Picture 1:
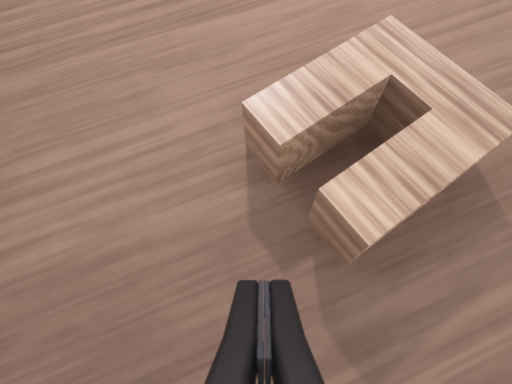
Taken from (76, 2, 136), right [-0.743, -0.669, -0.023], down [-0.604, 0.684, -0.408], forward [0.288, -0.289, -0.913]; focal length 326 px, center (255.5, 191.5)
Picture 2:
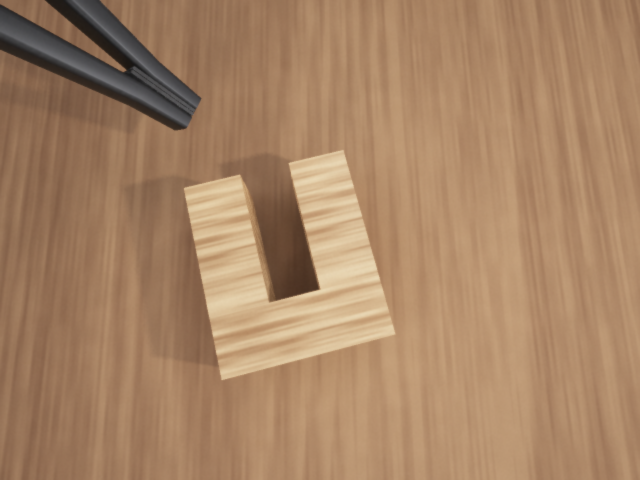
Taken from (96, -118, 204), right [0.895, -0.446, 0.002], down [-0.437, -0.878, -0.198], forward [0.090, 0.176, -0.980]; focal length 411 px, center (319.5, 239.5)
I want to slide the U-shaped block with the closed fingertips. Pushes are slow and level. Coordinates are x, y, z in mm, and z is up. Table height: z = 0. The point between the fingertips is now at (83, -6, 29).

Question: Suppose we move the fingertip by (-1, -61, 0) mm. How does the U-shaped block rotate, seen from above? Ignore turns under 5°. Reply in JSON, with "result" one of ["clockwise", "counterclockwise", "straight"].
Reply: {"result": "counterclockwise"}

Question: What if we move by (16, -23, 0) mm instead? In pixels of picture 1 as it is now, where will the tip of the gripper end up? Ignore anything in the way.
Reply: (273, 214)

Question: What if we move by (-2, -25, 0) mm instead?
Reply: (318, 244)
